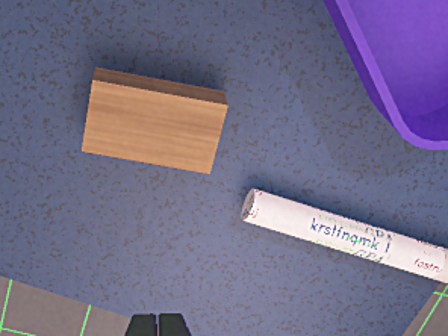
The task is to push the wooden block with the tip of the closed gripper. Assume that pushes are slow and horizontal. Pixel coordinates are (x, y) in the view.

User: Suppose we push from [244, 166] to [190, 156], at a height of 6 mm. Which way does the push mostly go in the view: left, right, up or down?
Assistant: left

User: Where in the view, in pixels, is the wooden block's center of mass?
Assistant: [153, 120]

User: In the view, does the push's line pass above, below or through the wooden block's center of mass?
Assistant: Below it

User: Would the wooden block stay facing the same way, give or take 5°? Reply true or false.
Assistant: false
